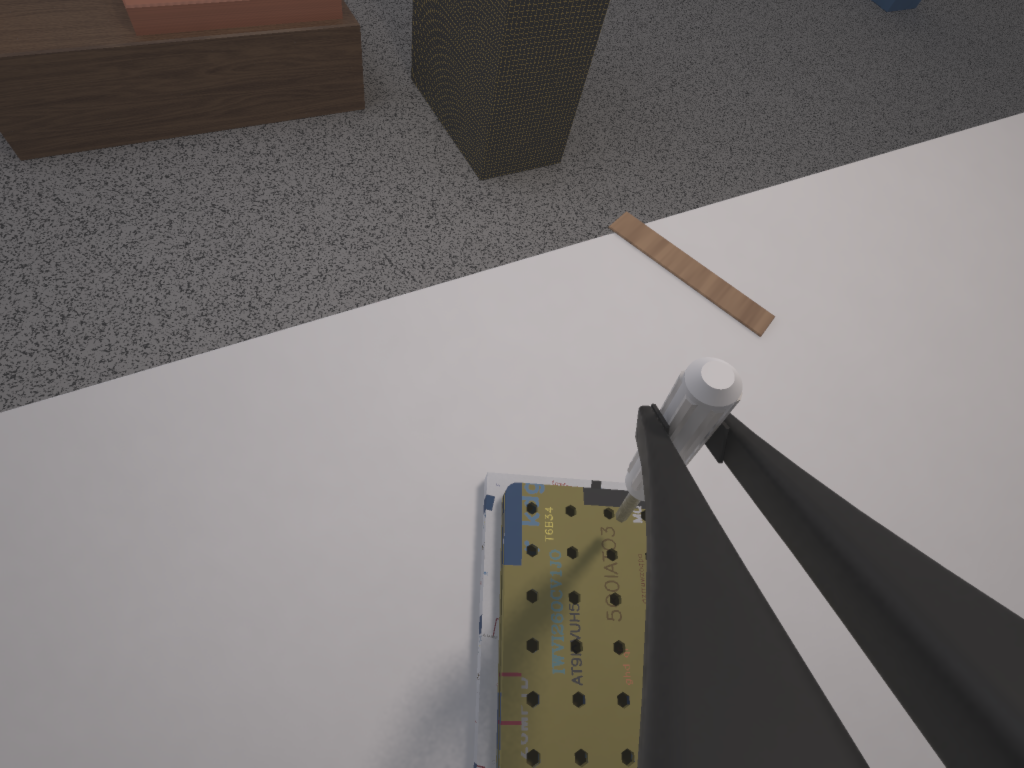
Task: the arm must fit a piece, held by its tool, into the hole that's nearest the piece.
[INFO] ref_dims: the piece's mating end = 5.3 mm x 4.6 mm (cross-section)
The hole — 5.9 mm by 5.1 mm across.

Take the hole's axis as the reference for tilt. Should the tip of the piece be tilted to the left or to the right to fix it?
The tip should be tilted to the left.
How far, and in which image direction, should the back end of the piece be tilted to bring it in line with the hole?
9.6° to the right
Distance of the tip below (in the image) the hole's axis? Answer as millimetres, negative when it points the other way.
6.2
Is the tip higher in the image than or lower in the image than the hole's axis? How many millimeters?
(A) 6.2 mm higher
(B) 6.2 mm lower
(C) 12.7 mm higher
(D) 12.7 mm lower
B
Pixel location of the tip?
[620, 516]
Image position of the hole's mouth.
[608, 513]
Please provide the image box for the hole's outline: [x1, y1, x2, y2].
[603, 507, 614, 519]
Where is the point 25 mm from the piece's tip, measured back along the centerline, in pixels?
[633, 498]
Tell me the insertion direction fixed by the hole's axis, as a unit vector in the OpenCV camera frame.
[-0.18, 0.48, 0.86]
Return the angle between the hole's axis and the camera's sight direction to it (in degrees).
26.2
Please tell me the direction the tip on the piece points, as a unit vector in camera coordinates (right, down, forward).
[-0.02, 0.48, 0.87]
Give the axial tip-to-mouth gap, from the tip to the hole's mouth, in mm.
15.6
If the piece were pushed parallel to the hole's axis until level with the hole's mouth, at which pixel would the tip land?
[608, 526]
